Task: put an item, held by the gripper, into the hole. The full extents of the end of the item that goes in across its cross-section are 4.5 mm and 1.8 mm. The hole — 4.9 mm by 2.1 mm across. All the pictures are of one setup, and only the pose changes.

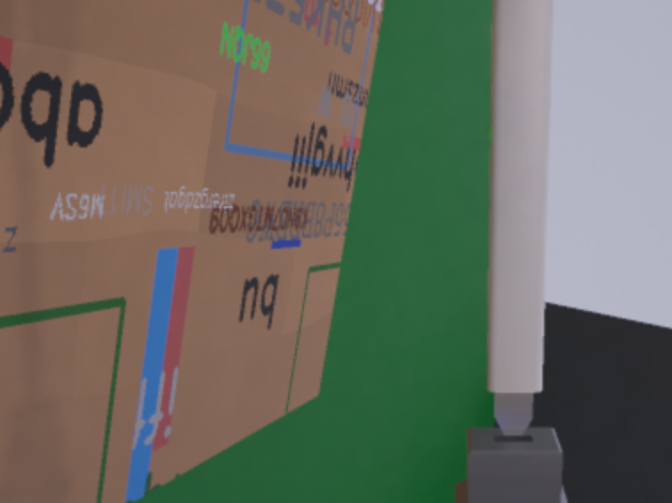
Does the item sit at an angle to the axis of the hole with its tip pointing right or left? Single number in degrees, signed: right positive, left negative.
0
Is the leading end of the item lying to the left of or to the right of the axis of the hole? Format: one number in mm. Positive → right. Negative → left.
0.0
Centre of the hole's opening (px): (513, 438)

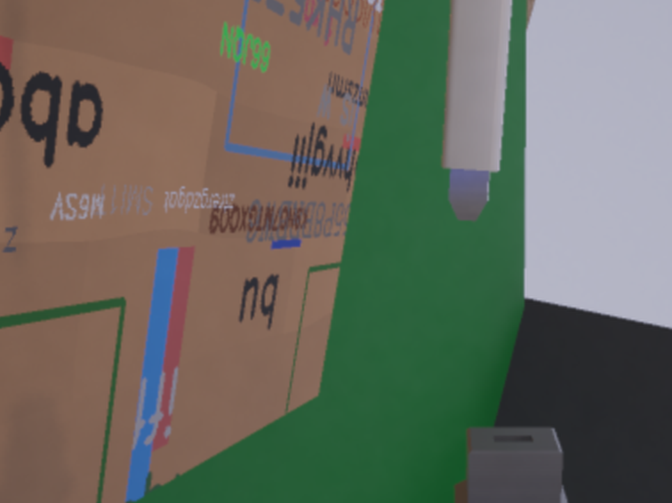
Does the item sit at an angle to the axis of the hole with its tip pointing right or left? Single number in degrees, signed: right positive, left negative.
-3
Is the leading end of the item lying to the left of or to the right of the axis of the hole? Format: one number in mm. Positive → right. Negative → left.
-6.1
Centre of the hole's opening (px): (513, 438)

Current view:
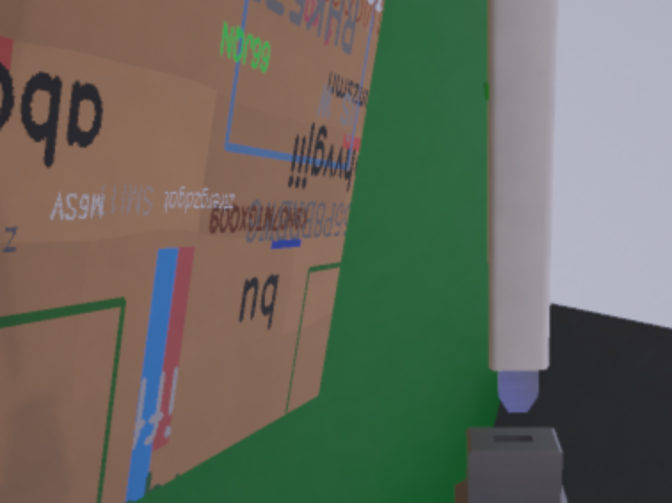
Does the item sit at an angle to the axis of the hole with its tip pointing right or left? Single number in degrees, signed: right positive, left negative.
1
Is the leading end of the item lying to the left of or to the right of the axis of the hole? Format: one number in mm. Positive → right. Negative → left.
0.5
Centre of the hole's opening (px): (513, 438)

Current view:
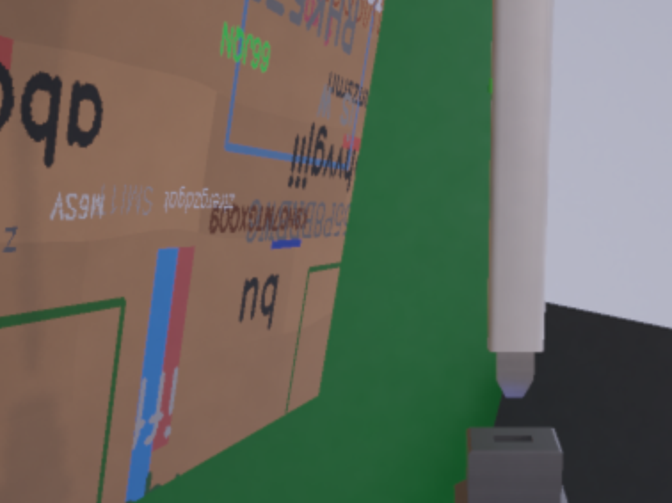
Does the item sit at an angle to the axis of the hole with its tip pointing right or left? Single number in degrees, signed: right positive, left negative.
0
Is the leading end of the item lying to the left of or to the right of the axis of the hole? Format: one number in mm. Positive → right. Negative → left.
0.0
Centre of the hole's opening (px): (513, 438)

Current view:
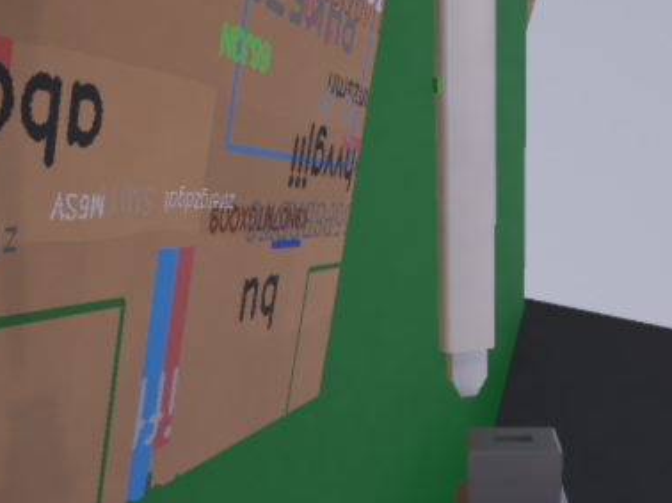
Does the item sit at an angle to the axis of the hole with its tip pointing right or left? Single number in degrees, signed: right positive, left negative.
1
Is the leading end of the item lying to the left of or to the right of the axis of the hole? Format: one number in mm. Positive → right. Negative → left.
-5.8
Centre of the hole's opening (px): (513, 438)

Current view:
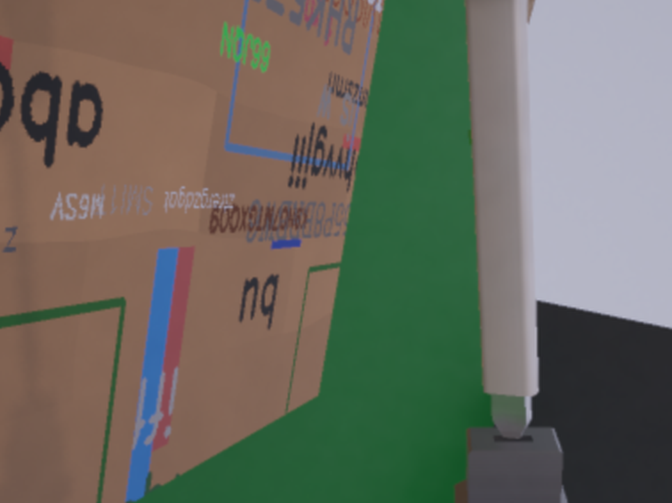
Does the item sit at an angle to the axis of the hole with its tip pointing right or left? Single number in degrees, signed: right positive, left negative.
3
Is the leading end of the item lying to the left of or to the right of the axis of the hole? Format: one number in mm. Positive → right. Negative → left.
-0.1
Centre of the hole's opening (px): (513, 438)

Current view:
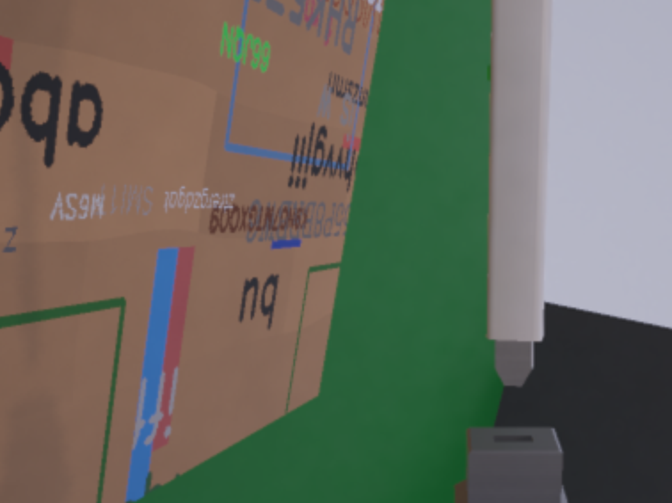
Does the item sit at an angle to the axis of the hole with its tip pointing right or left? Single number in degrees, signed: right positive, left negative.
0
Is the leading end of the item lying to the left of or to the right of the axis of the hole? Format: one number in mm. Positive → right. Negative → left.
-0.1
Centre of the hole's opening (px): (513, 438)

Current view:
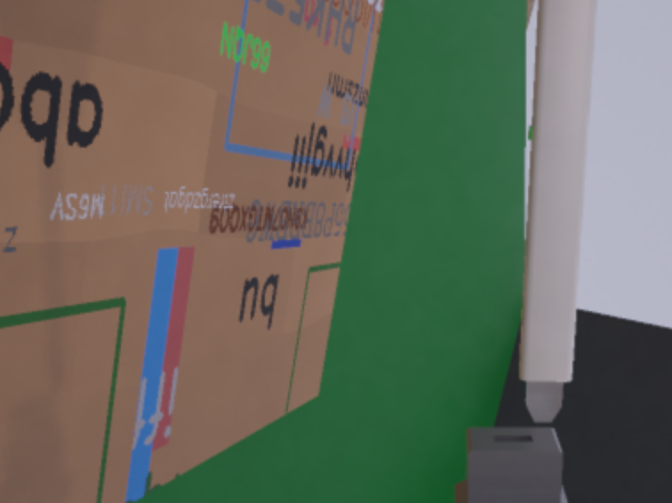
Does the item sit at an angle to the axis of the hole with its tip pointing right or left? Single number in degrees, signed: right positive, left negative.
-1
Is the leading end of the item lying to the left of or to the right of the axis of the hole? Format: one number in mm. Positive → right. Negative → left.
3.7
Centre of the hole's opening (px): (513, 438)
